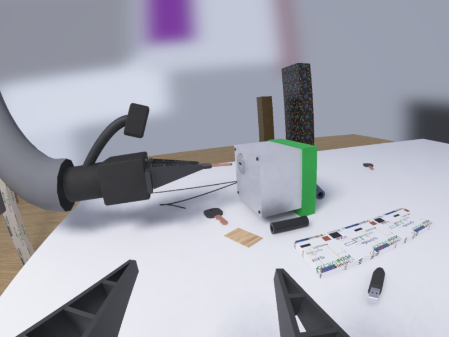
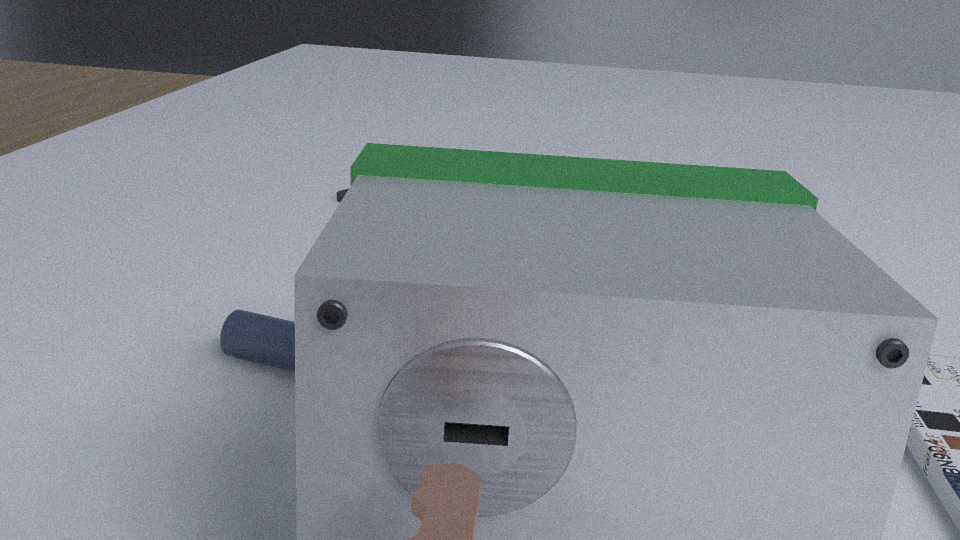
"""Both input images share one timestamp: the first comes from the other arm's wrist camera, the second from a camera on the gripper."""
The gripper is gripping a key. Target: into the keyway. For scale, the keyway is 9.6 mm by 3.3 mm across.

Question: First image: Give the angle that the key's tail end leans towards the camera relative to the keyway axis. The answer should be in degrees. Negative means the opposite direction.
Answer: -2
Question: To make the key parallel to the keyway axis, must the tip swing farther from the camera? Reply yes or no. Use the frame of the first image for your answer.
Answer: Yes
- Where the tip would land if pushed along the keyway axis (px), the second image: x=455, y=430
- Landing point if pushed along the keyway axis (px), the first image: x=239, y=162
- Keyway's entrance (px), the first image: x=240, y=163
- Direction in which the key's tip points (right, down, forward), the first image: [0.97, -0.07, 0.21]
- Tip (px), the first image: x=232, y=164
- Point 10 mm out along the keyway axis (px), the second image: x=473, y=471
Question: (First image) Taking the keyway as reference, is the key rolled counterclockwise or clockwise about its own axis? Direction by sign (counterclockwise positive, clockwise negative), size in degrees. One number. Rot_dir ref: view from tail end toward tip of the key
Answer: +2
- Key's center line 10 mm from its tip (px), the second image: x=442, y=510
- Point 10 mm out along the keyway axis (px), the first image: x=233, y=164
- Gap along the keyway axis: 11.1 mm
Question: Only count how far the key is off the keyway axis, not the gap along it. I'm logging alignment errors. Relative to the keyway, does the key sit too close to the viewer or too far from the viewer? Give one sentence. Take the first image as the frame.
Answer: It sits too far from the viewer.
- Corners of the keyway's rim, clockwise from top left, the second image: x=444, y=421, x=509, y=426, x=507, y=445, x=443, y=441
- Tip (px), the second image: x=450, y=471
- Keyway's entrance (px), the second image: x=476, y=433
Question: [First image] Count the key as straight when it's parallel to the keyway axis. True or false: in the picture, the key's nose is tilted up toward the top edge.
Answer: False
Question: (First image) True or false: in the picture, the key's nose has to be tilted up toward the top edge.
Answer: True
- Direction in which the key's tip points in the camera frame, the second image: [0.08, -0.28, 0.96]
